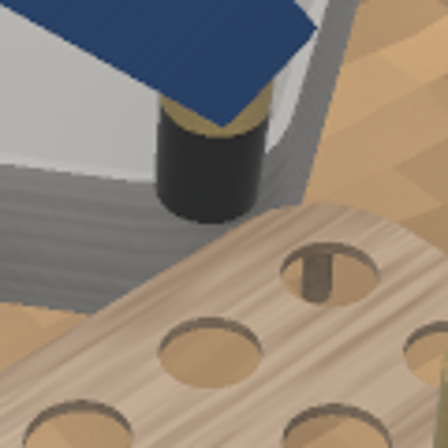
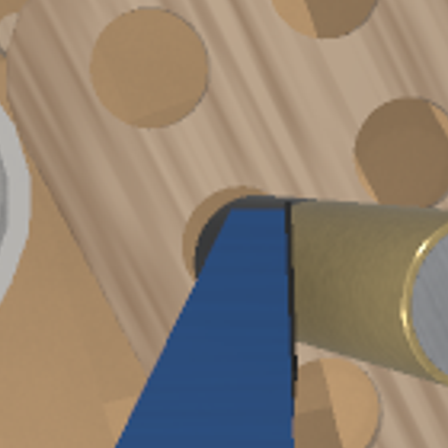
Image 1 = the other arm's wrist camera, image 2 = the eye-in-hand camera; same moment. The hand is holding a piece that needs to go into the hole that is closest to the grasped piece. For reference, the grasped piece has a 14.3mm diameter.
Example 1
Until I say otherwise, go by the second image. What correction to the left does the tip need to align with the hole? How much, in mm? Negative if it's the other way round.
-3
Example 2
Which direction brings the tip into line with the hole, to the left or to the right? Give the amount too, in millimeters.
right, 3 mm
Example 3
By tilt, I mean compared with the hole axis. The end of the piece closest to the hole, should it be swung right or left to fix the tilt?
It should be swung right.
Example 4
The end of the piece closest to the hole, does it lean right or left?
It leans left.
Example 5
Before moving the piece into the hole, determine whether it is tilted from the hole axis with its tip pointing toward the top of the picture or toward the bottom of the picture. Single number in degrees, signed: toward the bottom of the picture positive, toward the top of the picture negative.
1
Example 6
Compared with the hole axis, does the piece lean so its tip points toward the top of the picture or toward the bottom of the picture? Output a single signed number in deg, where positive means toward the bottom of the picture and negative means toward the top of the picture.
1
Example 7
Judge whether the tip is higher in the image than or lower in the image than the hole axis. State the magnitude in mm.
higher, 1 mm
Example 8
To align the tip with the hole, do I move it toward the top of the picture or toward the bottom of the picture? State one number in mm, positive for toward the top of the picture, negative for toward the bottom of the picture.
-1
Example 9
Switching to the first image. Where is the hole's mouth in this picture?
[210, 352]
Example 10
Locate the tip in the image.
[207, 186]
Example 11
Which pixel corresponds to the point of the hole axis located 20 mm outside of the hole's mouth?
[210, 244]
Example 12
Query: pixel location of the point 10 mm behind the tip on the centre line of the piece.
[212, 134]
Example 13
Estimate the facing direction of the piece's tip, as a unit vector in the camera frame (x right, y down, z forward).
[-0.08, 0.63, 0.77]
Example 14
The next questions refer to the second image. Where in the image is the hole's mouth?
[240, 245]
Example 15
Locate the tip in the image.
[255, 260]
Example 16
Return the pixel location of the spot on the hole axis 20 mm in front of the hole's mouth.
[272, 259]
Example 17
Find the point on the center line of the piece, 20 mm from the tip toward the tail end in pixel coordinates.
[330, 274]
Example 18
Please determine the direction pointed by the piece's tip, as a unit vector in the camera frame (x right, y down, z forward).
[-0.38, -0.05, 0.92]
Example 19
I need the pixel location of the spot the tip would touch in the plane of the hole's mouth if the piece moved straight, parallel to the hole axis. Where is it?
[214, 241]
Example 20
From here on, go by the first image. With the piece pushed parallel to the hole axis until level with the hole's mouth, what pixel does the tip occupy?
[207, 335]
